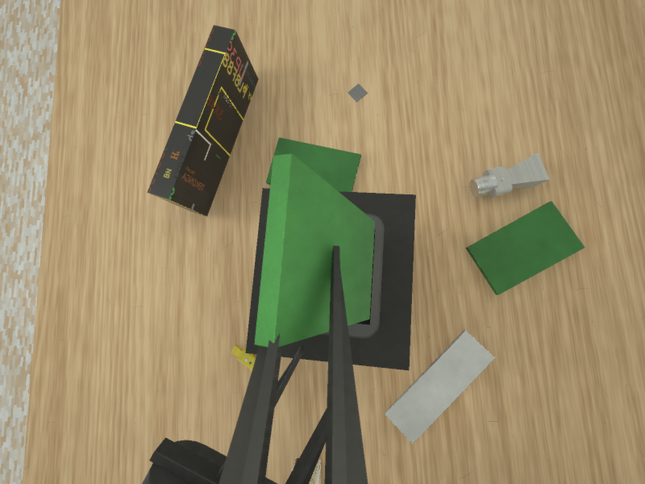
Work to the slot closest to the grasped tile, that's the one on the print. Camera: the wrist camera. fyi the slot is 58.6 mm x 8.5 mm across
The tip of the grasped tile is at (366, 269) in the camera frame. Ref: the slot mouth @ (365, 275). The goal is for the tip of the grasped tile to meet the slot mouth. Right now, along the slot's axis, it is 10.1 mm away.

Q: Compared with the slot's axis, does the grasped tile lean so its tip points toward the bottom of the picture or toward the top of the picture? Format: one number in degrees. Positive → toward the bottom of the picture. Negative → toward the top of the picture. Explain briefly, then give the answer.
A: Tip at (366, 269)
50 mm back along its center line: (335, 261)
If it were straight, that would be at (372, 264)
The difference has a component of 3.0 px toward the top of the picture
At about 2.31 px/mm, that's 3.0 / 2.31 = 1.3 mm
Its tail end leans asin(1.3 / 50) = 1° that way, so its tip points toward the bottom of the picture
Answer: 1

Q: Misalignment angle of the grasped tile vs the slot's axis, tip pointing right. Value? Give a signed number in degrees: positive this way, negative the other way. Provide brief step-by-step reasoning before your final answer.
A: Tip at (366, 269)
50 mm back along its center line: (335, 261)
If it were straight, that would be at (372, 264)
The difference has a component of 36.4 px left
At about 2.32 px/mm, that's 36.4 / 2.32 = 15.7 mm
Its tail end leans asin(15.7 / 50) = 18° that way, so its tip points right
Answer: 18

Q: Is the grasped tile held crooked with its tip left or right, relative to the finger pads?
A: Right

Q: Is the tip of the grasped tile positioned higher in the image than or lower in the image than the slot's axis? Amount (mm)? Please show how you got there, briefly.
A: Tip at (366, 269), slot at (365, 275)
Gap along the axis ≈ 10.1 mm
Pushed straight in, it lands at (366, 269)
Its miss has a component of 5.8 px toward the top of the picture
Scale that way ≈ 1.62 px/mm
Offset = 5.8 / 1.62 = 3.6 mm
Answer: Higher, 3.6 mm

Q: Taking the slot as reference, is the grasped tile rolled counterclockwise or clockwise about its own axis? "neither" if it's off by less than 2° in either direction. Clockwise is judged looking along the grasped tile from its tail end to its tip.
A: neither
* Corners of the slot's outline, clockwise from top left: (361, 228), (375, 229), (370, 324), (355, 323)
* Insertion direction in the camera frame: [0.10, 0.13, 0.99]
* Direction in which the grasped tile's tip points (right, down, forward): [0.41, 0.15, 0.90]
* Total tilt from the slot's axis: 18°
